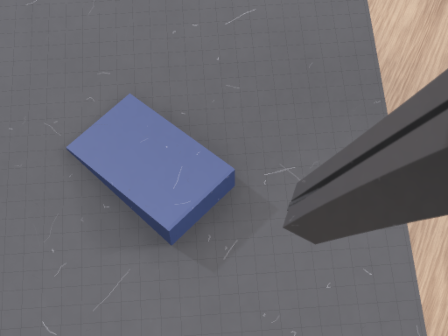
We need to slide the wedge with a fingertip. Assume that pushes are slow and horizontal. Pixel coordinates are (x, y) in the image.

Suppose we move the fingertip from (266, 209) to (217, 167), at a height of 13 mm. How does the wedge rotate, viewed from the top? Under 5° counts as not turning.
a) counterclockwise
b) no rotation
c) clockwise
a
